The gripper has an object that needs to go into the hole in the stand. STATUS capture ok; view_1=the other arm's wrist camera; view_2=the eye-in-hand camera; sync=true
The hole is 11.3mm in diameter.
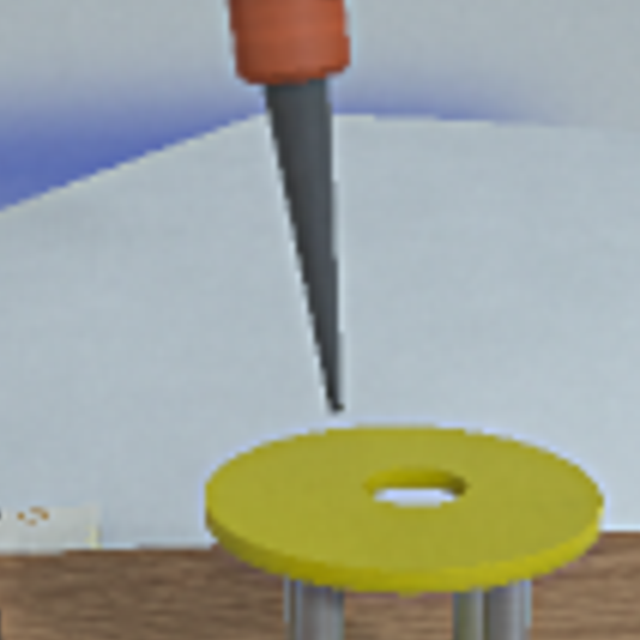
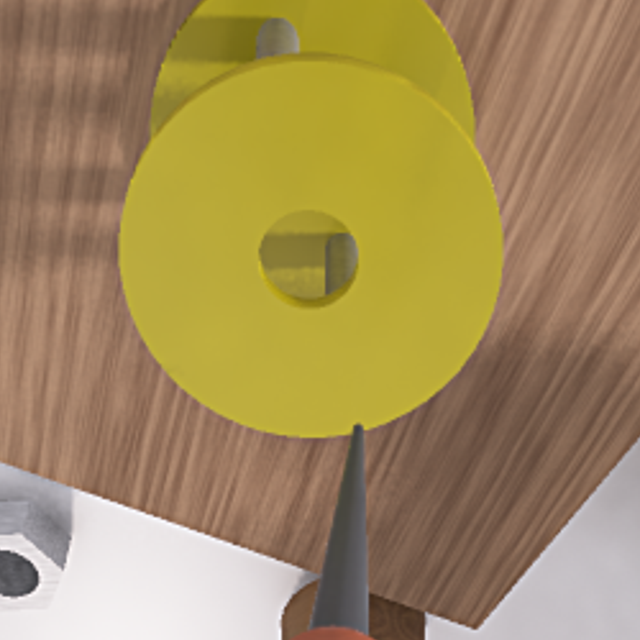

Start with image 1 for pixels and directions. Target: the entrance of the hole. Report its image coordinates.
(415, 485)
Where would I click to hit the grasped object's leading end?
(336, 411)
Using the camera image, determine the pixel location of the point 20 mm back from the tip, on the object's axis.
(311, 211)
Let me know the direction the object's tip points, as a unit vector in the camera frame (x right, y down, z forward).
[0.11, 0.91, 0.41]
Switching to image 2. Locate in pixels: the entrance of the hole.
(308, 261)
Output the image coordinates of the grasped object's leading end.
(358, 428)
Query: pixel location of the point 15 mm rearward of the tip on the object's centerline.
(349, 522)
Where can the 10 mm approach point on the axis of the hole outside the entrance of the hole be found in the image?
(307, 307)
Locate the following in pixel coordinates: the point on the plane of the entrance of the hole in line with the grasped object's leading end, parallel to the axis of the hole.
(355, 368)
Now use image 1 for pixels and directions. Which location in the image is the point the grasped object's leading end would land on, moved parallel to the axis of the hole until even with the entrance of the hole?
(336, 526)
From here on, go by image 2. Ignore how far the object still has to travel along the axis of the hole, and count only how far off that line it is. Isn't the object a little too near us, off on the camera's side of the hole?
No
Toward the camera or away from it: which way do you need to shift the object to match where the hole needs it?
Toward
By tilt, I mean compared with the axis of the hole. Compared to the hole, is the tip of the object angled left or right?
Right.
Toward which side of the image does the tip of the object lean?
Right
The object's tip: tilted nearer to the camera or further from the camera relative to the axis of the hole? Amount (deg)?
5° nearer
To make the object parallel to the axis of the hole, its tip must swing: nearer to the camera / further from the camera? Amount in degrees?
5° further
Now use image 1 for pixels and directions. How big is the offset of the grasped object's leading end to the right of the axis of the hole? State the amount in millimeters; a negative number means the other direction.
-8.2
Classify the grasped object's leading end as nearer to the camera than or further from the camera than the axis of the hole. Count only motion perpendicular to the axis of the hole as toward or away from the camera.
Nearer
